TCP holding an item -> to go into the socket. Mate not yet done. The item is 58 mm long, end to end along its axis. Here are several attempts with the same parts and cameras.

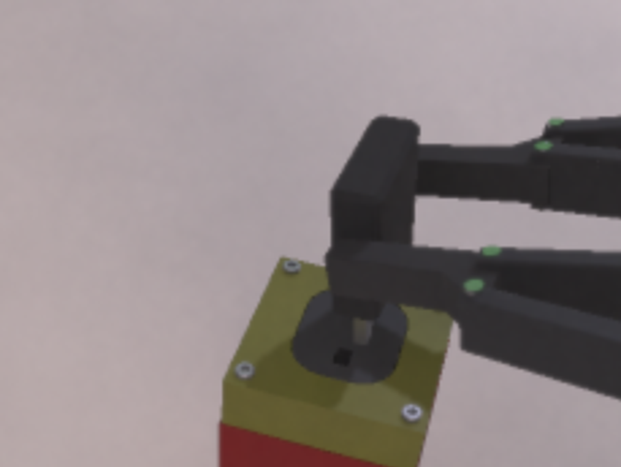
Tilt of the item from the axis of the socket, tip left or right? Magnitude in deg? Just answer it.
7° right
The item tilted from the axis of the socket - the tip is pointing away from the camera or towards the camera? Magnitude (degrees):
1° towards
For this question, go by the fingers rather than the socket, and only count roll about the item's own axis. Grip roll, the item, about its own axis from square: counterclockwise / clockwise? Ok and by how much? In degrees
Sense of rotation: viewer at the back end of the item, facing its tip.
4° counterclockwise
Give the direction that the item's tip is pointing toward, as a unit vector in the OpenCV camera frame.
[0.03, 0.65, 0.76]

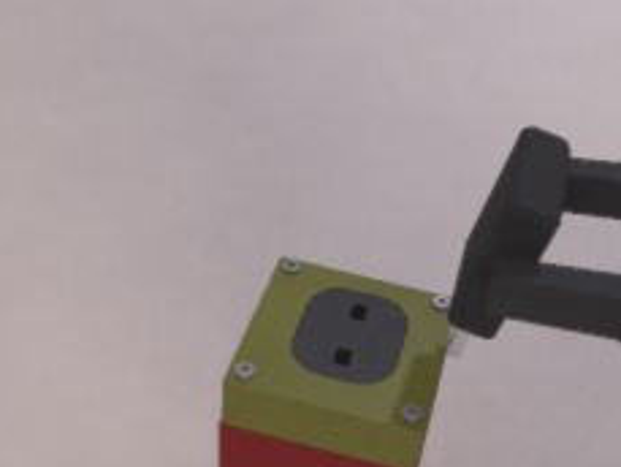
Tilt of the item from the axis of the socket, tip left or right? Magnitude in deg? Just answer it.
10° left
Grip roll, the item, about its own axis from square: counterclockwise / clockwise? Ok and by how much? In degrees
0°
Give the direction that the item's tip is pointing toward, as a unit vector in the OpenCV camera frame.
[-0.26, 0.59, 0.76]

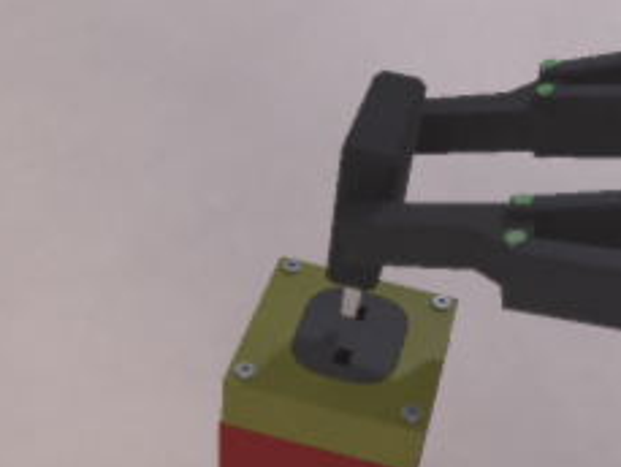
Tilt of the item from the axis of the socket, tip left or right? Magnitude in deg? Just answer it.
0°
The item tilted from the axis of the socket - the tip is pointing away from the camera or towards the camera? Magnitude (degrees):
0°
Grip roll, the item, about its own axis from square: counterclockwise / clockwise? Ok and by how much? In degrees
0°
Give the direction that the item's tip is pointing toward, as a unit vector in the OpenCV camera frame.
[-0.09, 0.63, 0.78]

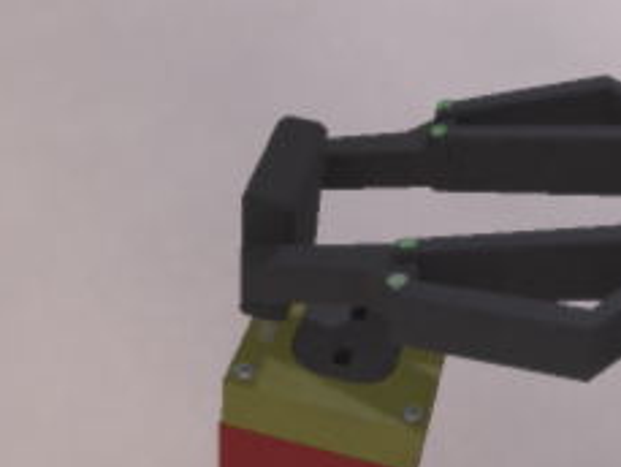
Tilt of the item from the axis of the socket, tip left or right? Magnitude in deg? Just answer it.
0°
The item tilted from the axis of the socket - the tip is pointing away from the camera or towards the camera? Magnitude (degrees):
1° away
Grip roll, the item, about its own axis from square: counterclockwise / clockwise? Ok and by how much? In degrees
0°
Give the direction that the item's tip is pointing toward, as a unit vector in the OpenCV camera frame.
[-0.09, 0.61, 0.79]

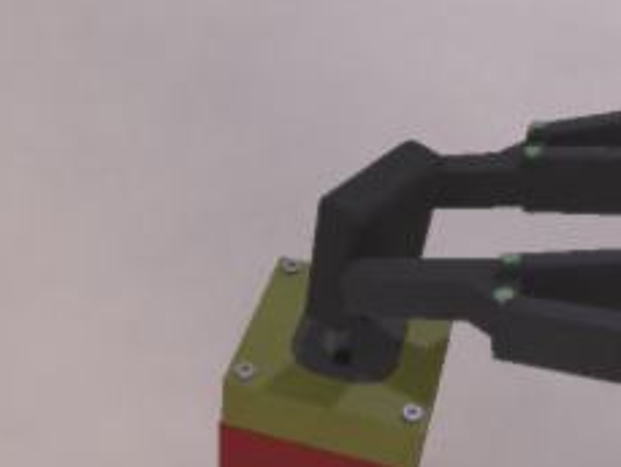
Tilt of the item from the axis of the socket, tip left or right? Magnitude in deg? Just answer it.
1° left
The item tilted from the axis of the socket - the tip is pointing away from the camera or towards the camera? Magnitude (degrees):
2° away
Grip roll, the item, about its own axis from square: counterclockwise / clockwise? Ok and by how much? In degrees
25° clockwise
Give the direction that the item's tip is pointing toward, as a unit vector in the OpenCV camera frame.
[-0.10, 0.60, 0.80]

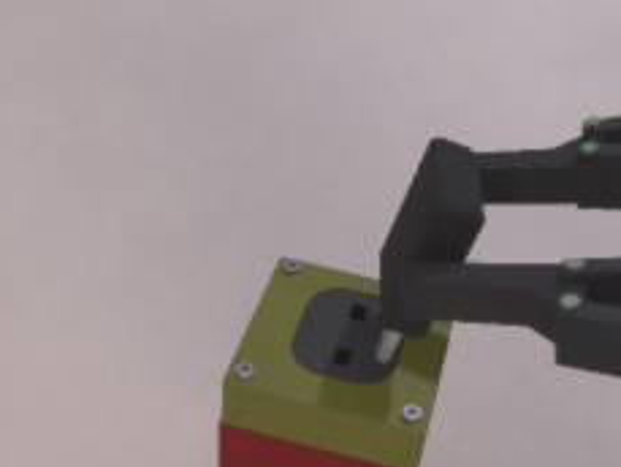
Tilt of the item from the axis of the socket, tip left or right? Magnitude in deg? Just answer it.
12° left
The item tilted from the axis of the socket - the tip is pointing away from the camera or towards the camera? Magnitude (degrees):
8° towards
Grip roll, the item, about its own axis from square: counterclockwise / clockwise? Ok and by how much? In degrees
9° counterclockwise
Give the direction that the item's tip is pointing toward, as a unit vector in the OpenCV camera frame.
[-0.32, 0.67, 0.67]

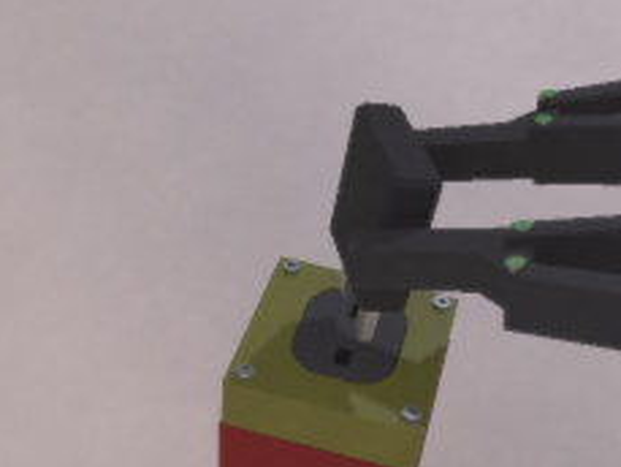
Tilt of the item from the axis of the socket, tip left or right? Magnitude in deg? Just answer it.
4° left
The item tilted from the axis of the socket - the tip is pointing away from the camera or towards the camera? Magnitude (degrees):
5° towards
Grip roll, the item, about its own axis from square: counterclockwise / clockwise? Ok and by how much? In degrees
26° counterclockwise
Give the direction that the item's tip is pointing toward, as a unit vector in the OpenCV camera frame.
[-0.18, 0.67, 0.72]

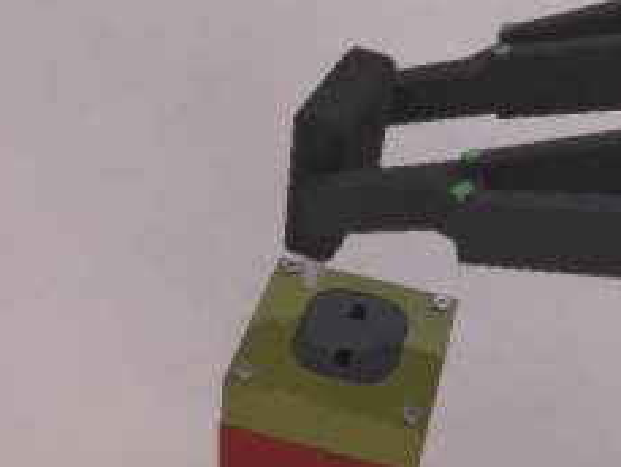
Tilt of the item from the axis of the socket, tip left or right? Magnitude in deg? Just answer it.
0°
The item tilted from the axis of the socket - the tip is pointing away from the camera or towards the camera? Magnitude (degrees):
0°
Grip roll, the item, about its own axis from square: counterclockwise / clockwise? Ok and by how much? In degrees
7° clockwise
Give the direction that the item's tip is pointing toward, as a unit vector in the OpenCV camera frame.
[-0.09, 0.63, 0.78]
